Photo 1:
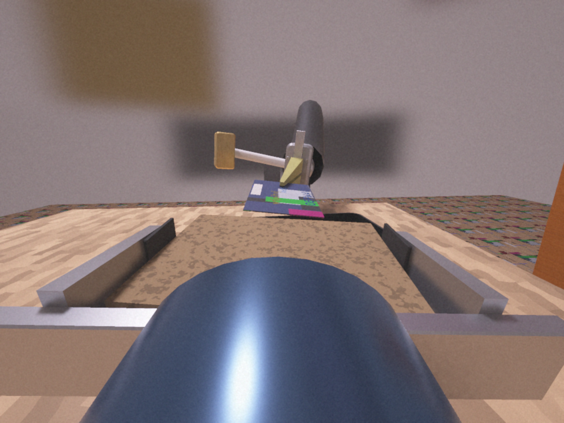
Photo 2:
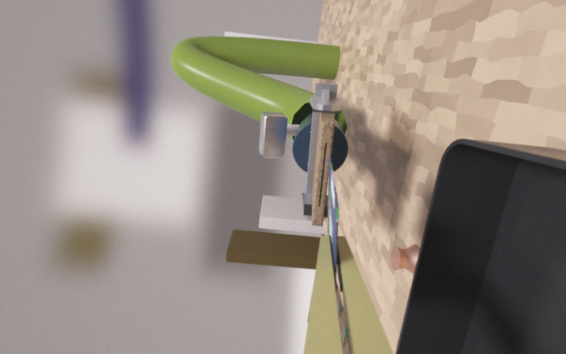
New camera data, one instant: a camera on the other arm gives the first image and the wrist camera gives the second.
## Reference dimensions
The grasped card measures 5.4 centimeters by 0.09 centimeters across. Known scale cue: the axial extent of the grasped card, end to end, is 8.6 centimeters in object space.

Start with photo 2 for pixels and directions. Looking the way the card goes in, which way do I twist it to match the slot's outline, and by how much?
Clockwise, 5°
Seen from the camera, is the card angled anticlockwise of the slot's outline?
Yes
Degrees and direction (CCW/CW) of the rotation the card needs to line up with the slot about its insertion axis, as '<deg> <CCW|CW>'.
5 CW
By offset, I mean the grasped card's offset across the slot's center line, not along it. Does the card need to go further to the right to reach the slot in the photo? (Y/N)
N
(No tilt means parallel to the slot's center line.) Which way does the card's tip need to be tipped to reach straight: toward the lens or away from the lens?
Toward the lens, by 5°.
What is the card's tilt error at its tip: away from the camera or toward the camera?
The tip is off by 5° away from the camera.
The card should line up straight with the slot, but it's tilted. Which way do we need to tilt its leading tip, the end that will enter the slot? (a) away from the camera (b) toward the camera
b
